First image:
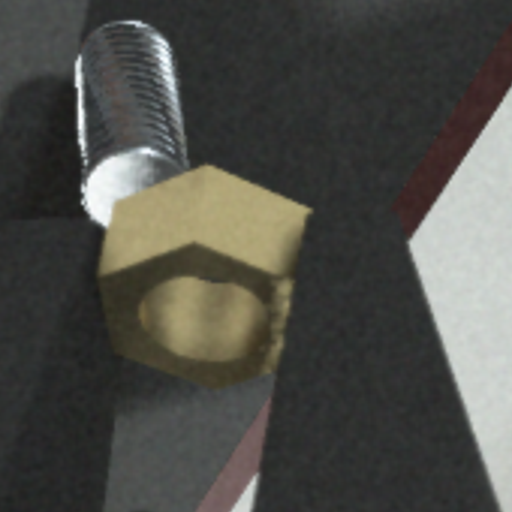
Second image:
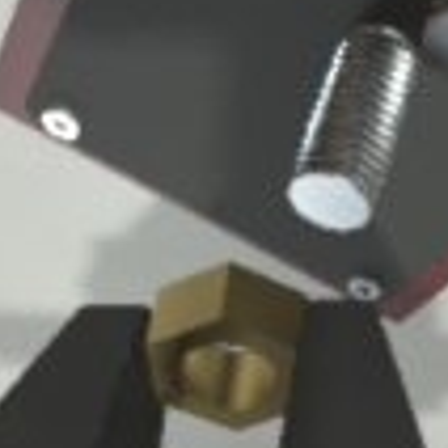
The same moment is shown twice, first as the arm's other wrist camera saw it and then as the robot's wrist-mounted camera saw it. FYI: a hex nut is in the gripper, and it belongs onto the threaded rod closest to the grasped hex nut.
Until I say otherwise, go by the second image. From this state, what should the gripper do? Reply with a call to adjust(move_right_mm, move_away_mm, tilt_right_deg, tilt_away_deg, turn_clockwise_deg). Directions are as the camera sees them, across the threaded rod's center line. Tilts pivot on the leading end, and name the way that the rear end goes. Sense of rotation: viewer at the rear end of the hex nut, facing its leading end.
adjust(5.0, -6.4, -9, 13, 0)
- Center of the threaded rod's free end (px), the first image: (137, 194)
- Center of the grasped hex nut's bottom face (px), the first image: (218, 242)
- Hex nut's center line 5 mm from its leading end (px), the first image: (211, 287)
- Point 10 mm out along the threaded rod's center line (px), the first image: (142, 261)
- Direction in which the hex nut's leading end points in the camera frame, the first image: [0.01, -0.79, 0.61]
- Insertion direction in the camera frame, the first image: [-0.20, -0.67, 0.71]
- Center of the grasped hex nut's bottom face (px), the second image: (238, 319)
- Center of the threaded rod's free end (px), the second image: (329, 202)
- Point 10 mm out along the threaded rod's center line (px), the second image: (304, 274)
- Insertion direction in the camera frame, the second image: [0.23, -0.86, 0.46]
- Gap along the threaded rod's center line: 14.4 mm
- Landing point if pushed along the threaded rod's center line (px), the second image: (276, 217)
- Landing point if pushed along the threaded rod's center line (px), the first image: (205, 145)
